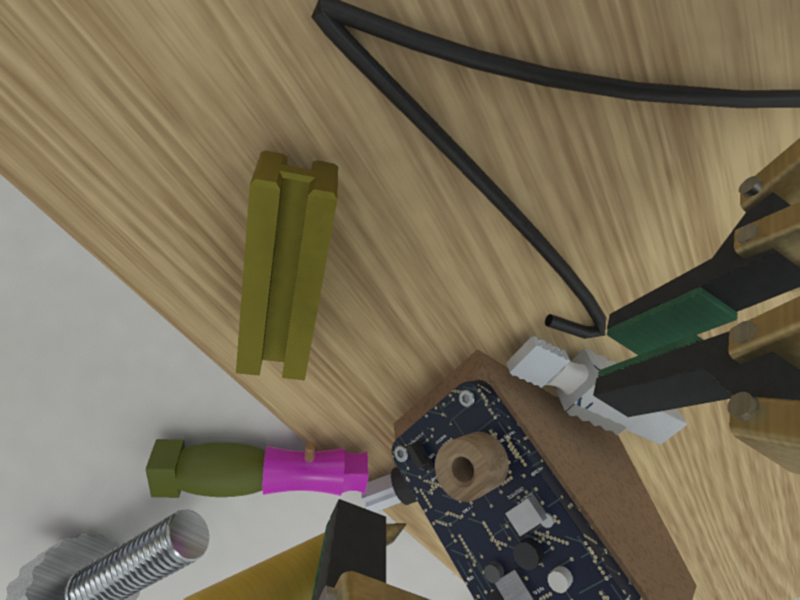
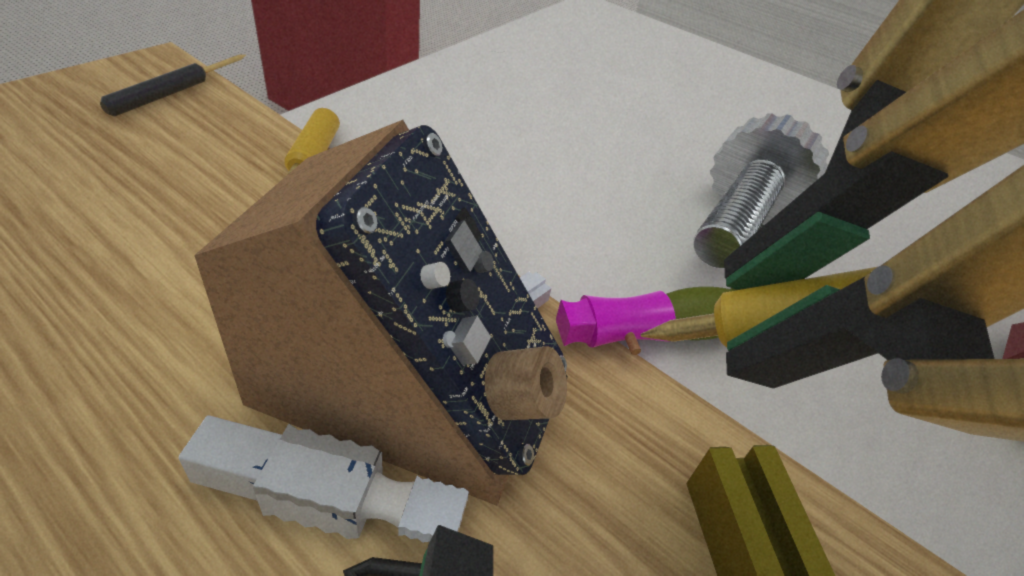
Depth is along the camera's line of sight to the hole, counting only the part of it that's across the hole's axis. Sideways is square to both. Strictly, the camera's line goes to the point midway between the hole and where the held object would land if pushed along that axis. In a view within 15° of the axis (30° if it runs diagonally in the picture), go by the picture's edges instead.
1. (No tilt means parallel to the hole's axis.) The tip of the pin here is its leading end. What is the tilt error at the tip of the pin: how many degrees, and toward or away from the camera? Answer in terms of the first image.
2° toward the camera

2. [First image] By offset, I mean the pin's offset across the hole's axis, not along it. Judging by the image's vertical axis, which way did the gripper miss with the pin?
Down

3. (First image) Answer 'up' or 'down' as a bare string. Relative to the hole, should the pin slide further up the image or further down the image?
up

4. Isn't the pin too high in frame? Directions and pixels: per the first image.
No

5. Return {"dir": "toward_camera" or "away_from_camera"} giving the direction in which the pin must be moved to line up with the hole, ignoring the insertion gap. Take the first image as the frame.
{"dir": "toward_camera"}

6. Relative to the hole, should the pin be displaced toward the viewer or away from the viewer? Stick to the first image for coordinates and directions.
Toward the viewer
